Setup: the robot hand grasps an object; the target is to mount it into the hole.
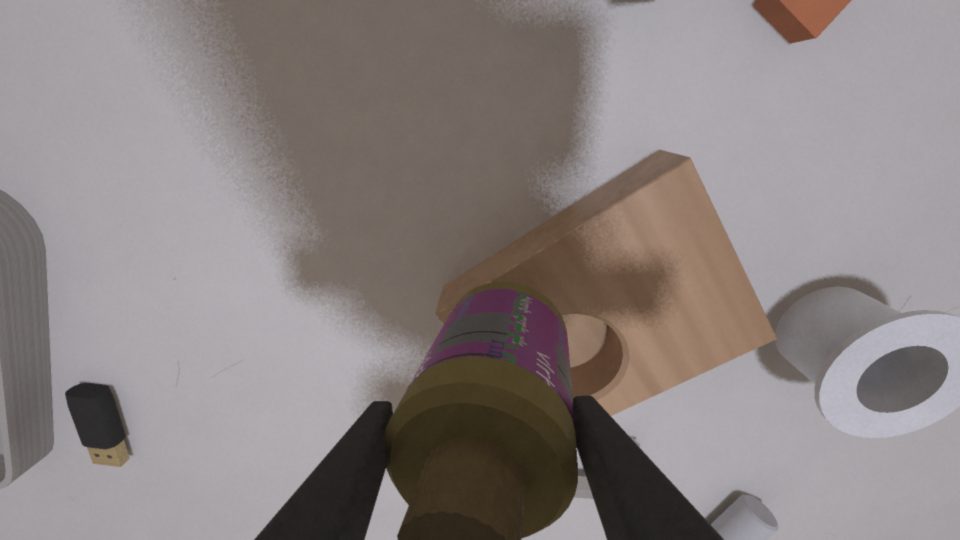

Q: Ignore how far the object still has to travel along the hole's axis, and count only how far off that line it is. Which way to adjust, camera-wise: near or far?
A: Far.
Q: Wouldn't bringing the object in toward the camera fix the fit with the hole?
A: No
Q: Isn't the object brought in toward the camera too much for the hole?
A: Yes
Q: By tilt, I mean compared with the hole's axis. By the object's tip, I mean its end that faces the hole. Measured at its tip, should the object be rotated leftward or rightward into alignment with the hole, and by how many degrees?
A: Leftward, 6.8°
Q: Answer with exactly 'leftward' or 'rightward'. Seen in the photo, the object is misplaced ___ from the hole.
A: leftward
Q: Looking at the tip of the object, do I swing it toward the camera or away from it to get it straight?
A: Toward
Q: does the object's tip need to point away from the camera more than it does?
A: no
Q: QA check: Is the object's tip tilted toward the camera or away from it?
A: The tip is tilted 5.1° away from the camera.
